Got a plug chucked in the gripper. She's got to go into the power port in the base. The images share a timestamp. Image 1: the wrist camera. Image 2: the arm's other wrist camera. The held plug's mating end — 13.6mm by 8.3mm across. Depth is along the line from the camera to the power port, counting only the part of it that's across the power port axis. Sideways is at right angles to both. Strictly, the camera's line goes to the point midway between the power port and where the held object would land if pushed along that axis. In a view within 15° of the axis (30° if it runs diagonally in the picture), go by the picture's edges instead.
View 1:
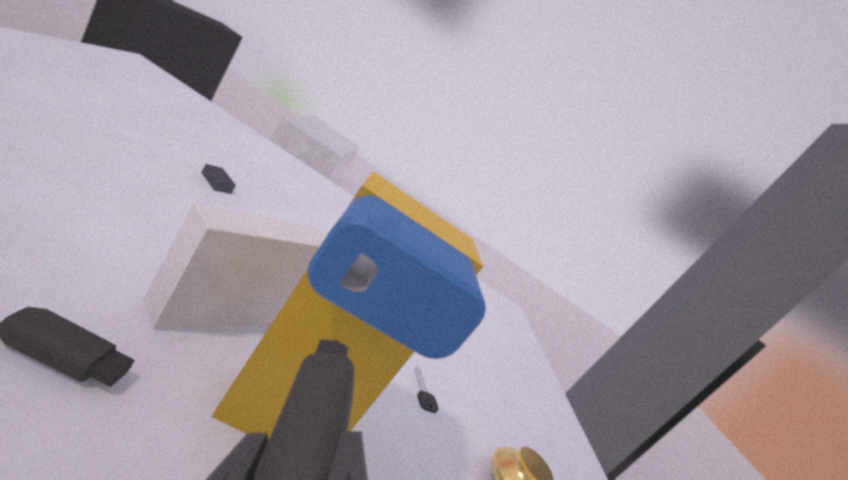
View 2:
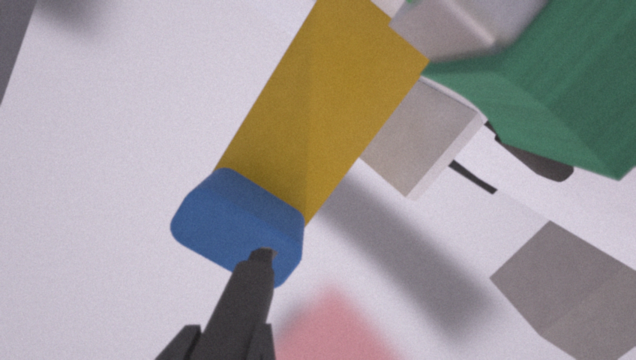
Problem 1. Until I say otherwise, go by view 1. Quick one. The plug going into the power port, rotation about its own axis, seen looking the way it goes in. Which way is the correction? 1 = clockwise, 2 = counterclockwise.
1
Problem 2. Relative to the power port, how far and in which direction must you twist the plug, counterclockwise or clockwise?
Twist it 30° clockwise.
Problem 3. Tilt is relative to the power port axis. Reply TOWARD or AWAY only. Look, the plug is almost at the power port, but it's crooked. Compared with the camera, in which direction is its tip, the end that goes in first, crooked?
AWAY
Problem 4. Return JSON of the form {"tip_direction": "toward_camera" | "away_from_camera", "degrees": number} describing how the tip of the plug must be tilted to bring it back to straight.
{"tip_direction": "toward_camera", "degrees": 4}
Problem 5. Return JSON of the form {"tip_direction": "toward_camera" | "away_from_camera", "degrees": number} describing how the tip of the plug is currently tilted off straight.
{"tip_direction": "away_from_camera", "degrees": 4}
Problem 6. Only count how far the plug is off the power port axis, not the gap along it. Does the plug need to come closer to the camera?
Yes.
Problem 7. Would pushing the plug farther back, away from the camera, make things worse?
Yes
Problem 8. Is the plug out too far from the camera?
Yes
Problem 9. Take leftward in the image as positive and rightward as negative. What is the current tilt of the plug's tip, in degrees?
2°
